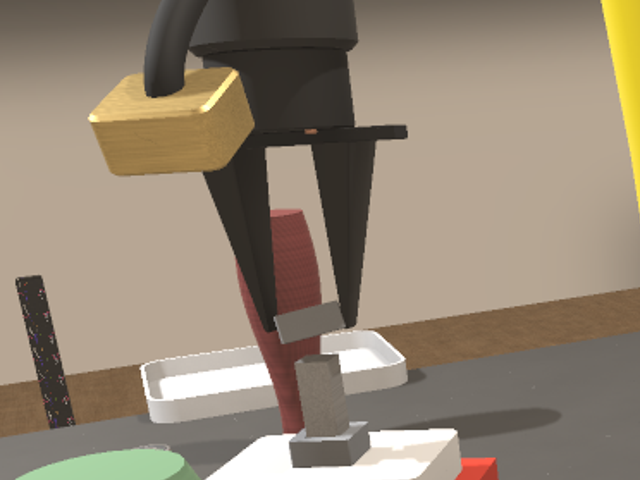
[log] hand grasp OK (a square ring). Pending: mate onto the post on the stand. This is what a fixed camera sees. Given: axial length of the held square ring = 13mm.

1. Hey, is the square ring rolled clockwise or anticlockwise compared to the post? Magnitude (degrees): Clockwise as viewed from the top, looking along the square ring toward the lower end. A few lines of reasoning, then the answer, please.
Across its lower end, its midline runs from [283, 344] to [345, 327]
Matched to the post, that would run from [285, 343] to [343, 328]
So it's rolled about 22° anticlockwise
=> anticlockwise, 22°
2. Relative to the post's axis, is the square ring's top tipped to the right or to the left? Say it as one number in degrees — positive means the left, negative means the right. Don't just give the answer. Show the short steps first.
Lower end at [314, 336]
10 mm back along its center line: [307, 314]
If it were straight, that would be at [311, 314]
The difference has a component of 3.2 px to the left
At about 2.27 px/mm, that's 3.2 / 2.27 = 1.4 mm
Its top leans asin(1.4 / 10) = 8° that way, so its lower end points to the right
=> +8
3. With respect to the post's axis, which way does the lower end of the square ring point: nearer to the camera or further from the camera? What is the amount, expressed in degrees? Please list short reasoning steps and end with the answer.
If it were straight, the square ring would be seen about 79° from end-on
It's seen about 90° from end-on
Its top leans 90 - 79 = 11° further from the camera, so its lower end points nearer to the camera
=> nearer, 11°
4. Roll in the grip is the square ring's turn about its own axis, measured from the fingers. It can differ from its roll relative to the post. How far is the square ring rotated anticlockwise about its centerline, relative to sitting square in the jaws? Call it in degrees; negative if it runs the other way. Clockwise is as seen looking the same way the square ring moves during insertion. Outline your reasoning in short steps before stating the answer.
Across its lower end, its midline runs from [283, 344] to [345, 327]
Square in the fingers, that would run from [285, 343] to [343, 328]
So it's rolled about 22° anticlockwise
=> +22
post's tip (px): [316, 358]
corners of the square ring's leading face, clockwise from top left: [282, 344], [346, 327], [345, 328], [284, 344]
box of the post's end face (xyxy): [294, 353, 338, 363]
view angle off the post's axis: 78°
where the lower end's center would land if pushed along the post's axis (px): [317, 356]
